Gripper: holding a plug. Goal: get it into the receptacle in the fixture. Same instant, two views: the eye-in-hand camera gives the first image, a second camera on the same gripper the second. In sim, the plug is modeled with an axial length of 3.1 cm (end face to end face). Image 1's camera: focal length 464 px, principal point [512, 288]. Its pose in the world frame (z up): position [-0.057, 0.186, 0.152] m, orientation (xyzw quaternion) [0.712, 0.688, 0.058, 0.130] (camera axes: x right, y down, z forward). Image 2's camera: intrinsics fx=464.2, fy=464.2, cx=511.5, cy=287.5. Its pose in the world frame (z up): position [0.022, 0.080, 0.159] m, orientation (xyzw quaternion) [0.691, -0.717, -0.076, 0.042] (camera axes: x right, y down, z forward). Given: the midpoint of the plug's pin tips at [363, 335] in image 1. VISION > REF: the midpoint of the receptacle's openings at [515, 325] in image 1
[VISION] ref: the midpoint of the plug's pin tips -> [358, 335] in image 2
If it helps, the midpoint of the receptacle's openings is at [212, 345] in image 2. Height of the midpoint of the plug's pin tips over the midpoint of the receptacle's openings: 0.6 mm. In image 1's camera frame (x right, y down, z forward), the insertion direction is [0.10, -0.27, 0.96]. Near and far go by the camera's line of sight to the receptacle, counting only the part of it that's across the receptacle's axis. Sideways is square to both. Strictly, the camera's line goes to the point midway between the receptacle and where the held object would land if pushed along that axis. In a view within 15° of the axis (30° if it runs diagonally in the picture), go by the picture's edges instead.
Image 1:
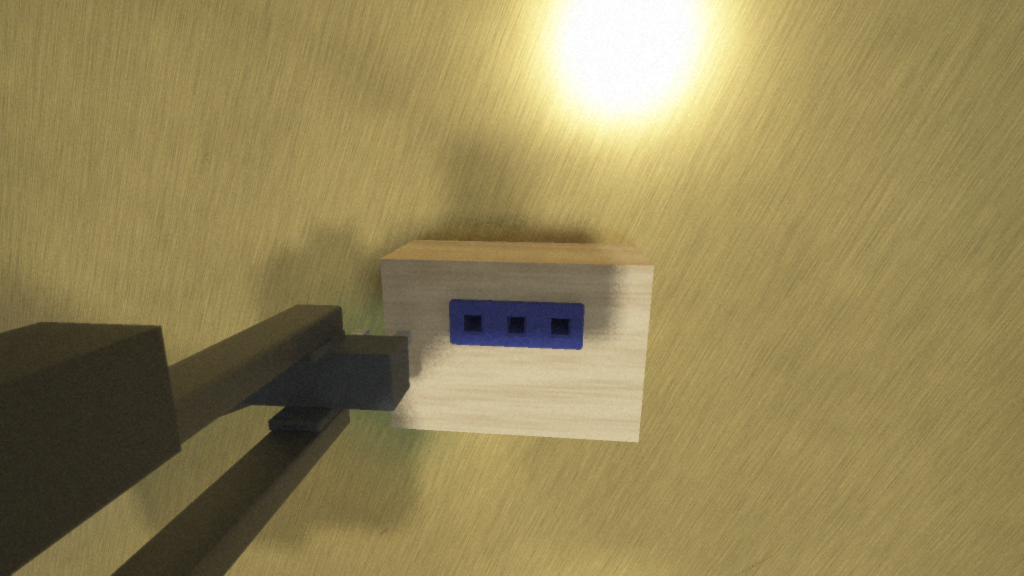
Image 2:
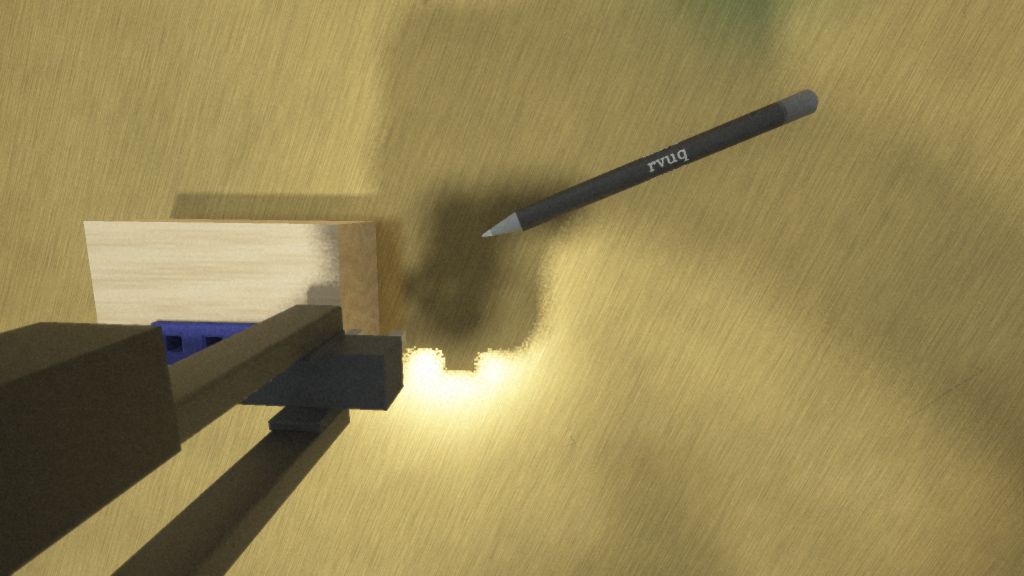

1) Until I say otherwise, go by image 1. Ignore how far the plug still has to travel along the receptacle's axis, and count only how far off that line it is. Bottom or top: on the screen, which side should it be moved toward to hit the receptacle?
top
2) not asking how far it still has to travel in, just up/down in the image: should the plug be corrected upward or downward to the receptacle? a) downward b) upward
b
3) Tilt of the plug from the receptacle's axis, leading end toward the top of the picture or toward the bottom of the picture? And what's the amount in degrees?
down, 3°
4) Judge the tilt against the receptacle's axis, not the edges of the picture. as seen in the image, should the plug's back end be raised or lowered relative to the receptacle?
it should be lowered.
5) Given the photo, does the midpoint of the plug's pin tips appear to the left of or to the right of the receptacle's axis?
left
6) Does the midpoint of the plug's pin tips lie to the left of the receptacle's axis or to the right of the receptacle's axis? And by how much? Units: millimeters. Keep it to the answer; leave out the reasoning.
left, 43.1 mm
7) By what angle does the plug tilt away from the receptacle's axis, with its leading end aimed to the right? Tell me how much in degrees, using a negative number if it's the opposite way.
-1
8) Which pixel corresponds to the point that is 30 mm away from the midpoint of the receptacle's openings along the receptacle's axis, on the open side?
[502, 375]
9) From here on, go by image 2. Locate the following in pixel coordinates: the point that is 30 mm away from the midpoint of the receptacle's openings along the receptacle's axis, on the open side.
[122, 384]
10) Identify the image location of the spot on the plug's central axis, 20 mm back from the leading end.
[325, 361]
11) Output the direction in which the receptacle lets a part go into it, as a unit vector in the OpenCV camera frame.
[0.05, -0.17, 0.98]
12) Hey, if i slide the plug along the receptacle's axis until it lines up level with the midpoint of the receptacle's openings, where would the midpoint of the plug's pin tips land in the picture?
[358, 334]
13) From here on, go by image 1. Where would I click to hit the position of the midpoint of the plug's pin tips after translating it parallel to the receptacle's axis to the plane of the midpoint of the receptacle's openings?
[364, 334]
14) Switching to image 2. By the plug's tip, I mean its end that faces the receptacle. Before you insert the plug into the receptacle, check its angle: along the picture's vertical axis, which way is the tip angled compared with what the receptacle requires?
Up
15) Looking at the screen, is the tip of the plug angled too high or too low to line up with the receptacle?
Too high
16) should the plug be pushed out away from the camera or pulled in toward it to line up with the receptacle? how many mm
pushed out away from the camera, 39.9 mm
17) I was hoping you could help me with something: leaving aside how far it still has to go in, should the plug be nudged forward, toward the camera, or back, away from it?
back
